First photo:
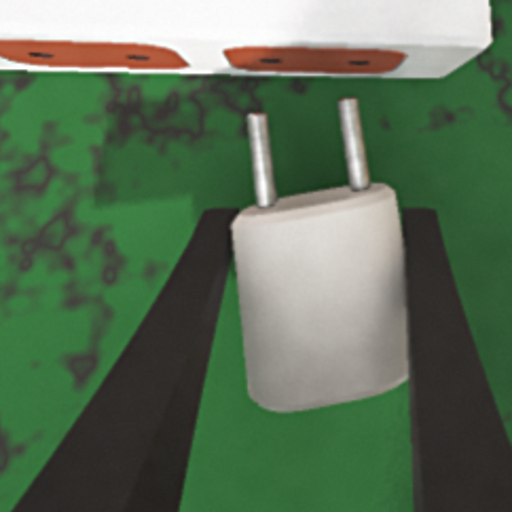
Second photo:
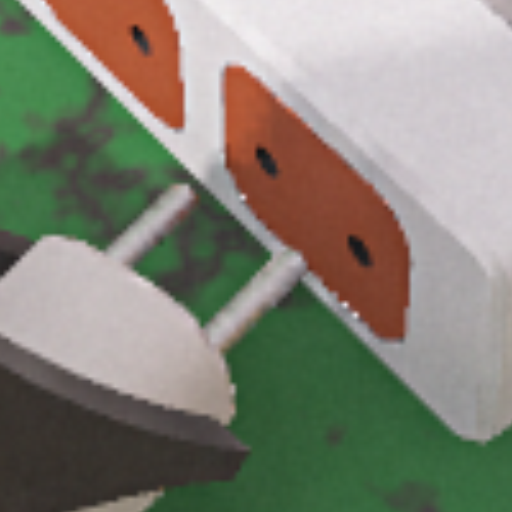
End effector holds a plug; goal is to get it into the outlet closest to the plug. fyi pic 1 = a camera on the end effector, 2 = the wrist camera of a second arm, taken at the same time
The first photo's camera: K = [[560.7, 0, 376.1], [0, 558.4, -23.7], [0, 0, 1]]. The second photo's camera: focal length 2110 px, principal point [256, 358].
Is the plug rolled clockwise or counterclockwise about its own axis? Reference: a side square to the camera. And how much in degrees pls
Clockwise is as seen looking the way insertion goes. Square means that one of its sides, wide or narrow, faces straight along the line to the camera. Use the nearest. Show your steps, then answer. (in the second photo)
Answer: Across its leading end, its midline runs from [177, 186] to [310, 265]
Square to the camera, that would run from [178, 160] to [305, 290]
So it's rolled about 35° counterclockwise
Answer: 35 degrees counterclockwise

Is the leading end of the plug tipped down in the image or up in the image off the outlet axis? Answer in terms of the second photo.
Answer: Up

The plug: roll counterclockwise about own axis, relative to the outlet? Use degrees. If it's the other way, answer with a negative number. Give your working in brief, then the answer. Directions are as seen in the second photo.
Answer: Across its leading end, its midline runs from [177, 186] to [310, 265]
Matched to the outlet, that would run from [175, 179] to [311, 272]
So it's rolled about 7° counterclockwise
Answer: 7
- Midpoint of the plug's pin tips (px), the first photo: [302, 105]
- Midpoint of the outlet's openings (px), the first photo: [315, 61]
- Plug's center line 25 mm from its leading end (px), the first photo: [319, 232]
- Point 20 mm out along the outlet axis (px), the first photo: [312, 158]
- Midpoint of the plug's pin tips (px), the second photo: [242, 225]
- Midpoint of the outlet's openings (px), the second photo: [312, 205]
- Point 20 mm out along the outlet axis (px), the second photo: [189, 285]
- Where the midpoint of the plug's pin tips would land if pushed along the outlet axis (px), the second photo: [300, 187]
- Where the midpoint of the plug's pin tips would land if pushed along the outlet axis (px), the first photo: [304, 60]

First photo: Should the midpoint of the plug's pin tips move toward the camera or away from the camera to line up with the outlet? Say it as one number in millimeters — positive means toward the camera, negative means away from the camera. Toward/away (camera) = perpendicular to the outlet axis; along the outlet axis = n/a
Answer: -1.3

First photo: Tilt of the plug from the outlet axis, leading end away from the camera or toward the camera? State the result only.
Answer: Toward
